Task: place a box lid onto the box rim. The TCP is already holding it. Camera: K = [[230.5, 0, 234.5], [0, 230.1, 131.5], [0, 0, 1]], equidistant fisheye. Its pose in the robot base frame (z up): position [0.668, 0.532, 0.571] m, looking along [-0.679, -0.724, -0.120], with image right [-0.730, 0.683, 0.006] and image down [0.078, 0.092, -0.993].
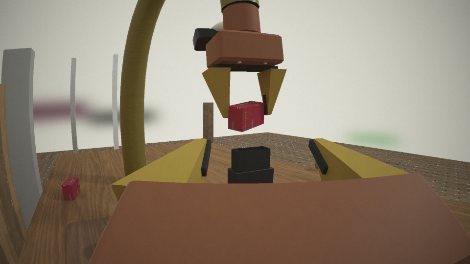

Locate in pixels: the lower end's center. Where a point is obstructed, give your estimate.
(246, 126)
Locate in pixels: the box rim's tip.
(251, 148)
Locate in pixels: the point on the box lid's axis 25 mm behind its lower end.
(247, 106)
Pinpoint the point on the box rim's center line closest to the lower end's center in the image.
(251, 127)
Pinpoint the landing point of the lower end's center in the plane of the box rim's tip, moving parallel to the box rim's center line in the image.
(246, 146)
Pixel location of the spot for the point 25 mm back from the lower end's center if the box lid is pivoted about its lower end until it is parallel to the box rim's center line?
(246, 106)
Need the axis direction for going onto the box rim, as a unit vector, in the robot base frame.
[0.00, 0.00, -1.00]
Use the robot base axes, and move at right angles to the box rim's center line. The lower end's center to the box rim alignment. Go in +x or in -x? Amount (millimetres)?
+x, 7 mm
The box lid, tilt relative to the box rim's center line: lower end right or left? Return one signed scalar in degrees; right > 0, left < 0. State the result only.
-0.9
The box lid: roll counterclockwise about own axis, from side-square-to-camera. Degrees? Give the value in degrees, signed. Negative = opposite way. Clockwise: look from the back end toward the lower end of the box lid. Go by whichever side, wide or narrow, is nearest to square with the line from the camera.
-34.4
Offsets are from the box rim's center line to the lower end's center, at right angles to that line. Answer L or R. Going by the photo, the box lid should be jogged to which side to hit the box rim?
R
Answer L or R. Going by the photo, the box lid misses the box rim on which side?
L
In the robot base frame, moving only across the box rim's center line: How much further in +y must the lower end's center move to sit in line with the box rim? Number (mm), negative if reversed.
14
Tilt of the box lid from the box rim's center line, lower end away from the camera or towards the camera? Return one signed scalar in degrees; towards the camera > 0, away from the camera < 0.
-10.4
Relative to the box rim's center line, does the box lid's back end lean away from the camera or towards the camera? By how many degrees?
Towards, 10.4°
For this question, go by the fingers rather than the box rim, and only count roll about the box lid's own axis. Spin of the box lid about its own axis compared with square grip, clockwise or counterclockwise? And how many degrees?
Counterclockwise, 29.6°
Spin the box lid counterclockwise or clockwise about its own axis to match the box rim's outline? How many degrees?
Clockwise, 26.2°
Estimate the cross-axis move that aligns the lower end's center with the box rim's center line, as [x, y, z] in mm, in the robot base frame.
[6.6, 14.4, 0.0]
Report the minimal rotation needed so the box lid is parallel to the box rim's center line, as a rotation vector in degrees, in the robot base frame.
[8, -7, 0]
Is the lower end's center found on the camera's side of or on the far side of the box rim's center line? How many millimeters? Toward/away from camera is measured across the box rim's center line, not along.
Can't tell exactly from this view: somewhere between 0 mm and 26 mm to the far side. I'd look again from closer, or from another side.
